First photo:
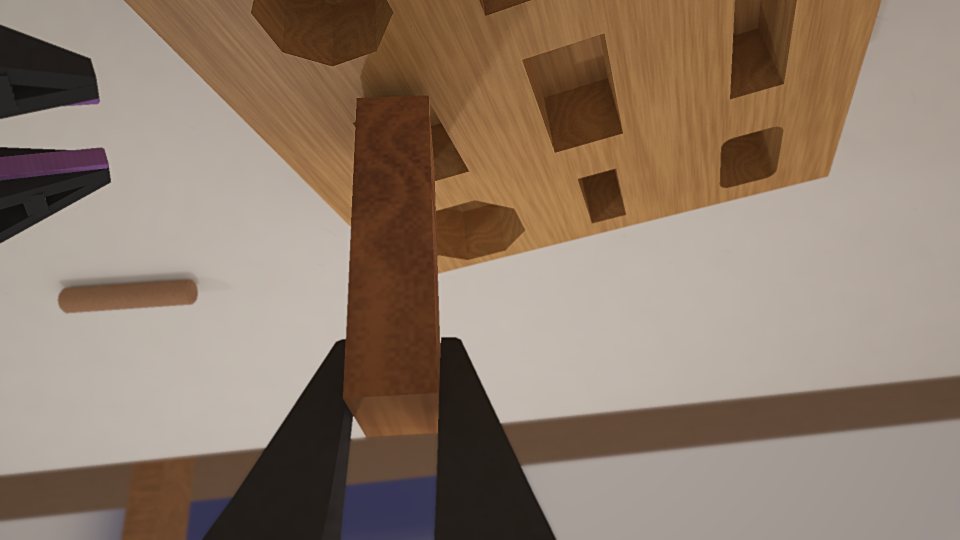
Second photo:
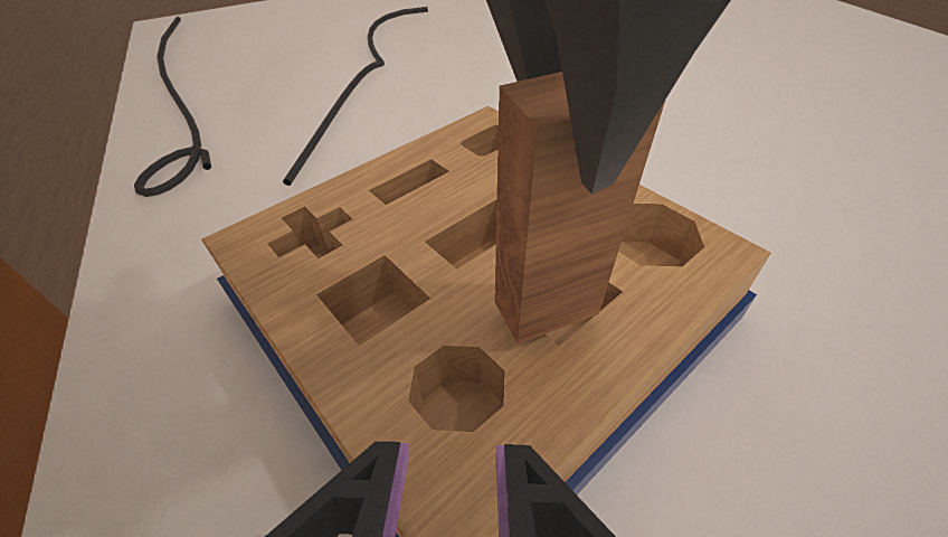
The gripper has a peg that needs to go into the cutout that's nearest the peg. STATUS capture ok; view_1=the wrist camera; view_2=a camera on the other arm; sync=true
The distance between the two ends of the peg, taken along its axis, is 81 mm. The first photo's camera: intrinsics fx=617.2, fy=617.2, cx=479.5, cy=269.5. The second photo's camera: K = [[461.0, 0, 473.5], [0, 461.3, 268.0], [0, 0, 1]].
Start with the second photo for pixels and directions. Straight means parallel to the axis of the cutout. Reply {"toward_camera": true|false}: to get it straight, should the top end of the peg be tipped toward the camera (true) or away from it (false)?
{"toward_camera": false}
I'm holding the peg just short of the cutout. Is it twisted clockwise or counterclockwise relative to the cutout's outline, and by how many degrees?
Clockwise, 19 degrees.
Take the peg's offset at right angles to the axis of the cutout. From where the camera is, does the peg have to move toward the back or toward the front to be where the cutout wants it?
back
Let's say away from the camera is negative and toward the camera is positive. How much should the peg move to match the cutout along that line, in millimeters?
-9.9 mm
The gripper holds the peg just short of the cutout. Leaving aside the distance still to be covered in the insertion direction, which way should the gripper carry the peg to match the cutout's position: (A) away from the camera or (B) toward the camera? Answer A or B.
A
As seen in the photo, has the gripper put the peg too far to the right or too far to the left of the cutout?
It has put it too far to the left.
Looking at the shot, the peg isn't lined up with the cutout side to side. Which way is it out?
Left
